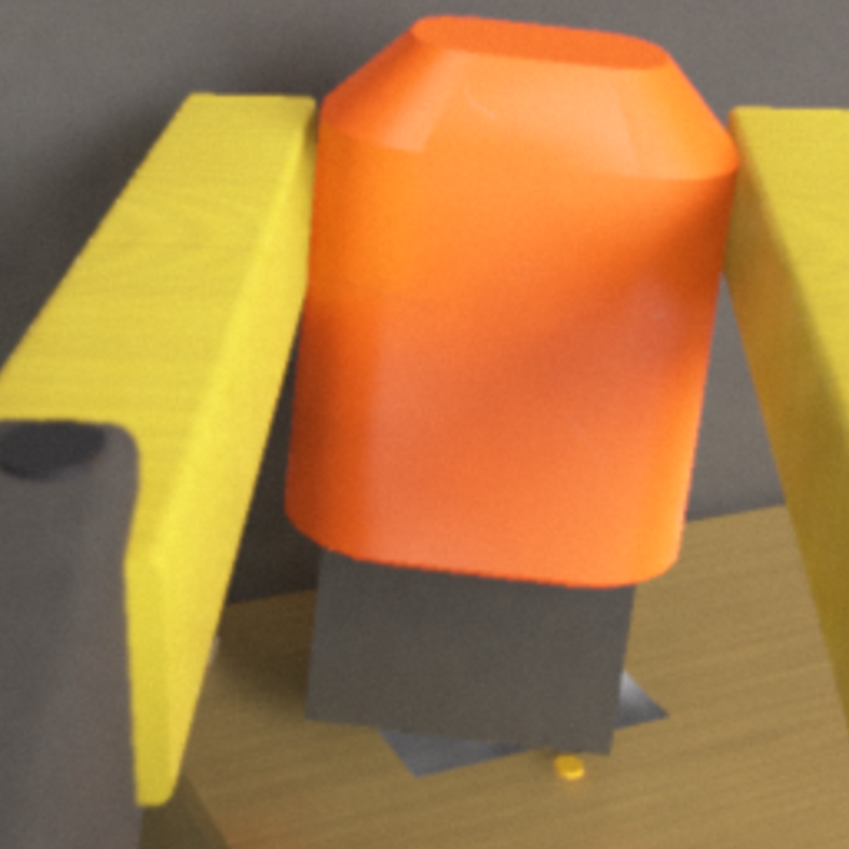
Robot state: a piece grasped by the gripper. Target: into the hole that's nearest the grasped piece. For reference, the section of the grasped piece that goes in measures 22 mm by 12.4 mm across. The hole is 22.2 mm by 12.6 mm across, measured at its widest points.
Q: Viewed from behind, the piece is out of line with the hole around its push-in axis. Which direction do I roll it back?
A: Counterclockwise
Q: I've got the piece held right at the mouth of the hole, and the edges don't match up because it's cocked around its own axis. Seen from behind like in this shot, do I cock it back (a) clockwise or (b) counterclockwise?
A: b
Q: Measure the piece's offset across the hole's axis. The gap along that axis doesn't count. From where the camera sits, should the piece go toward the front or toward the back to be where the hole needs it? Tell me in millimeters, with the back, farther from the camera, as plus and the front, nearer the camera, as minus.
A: +2.5 mm
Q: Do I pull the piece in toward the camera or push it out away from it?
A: Push it out away from the camera, 2.5 mm.
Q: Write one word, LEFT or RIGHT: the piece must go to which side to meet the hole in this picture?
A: RIGHT
